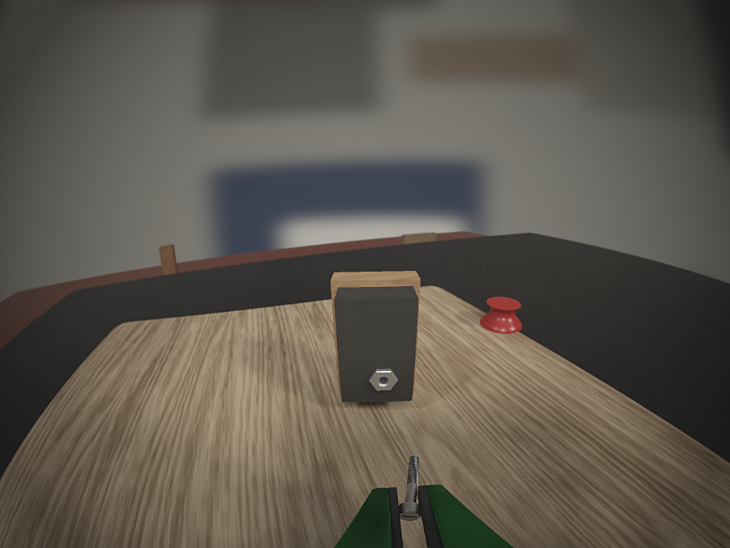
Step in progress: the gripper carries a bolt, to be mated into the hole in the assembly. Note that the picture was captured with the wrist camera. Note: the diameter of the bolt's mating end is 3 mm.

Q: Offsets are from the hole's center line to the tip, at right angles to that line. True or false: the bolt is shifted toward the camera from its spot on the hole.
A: True

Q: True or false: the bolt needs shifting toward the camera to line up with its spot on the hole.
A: False

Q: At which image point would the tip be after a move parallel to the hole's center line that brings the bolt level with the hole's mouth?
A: (401, 374)

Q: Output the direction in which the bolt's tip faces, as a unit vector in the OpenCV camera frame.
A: [0.18, -0.25, 0.95]

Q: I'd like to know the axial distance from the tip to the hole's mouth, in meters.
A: 0.044

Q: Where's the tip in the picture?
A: (414, 458)

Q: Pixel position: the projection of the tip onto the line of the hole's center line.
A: (388, 465)

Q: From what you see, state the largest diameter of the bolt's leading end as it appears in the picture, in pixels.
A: 10

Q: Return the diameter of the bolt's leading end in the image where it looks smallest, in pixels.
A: 6

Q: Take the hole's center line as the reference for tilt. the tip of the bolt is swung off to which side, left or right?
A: right

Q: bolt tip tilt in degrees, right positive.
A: 9

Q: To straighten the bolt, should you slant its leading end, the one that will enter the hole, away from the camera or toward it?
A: toward
